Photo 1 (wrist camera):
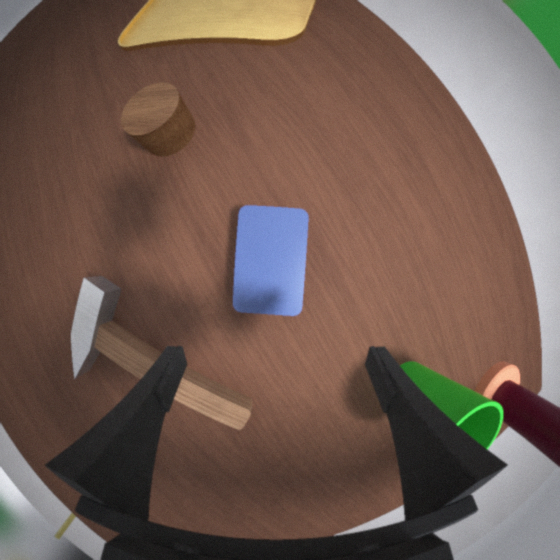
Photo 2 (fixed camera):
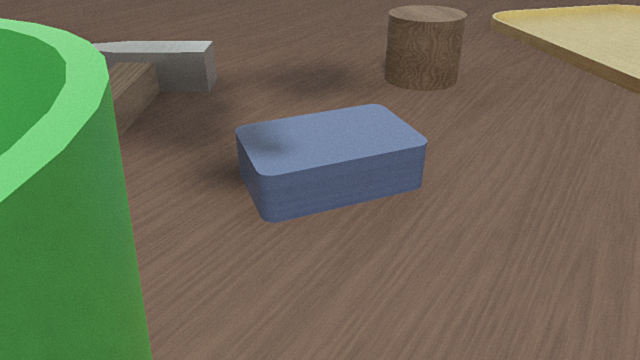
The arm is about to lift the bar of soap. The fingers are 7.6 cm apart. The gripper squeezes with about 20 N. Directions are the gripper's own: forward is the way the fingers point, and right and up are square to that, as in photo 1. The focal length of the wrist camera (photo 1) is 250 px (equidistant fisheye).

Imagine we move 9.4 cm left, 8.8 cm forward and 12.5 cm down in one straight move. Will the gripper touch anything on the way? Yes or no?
Yes

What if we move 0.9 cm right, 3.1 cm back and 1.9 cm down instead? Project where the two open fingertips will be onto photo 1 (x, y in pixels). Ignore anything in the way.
(199, 444) and (397, 436)

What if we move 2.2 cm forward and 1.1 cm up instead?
(195, 305) and (357, 305)

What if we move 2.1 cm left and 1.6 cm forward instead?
(155, 330) and (313, 335)

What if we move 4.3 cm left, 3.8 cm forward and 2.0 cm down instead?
(146, 334) and (266, 339)

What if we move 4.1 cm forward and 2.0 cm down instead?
(212, 335) and (339, 336)

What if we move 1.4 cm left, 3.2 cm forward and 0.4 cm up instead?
(177, 307) and (323, 309)

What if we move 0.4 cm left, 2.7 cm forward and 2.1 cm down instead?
(199, 352) and (337, 353)

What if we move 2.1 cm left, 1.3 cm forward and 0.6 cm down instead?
(156, 344) and (312, 349)
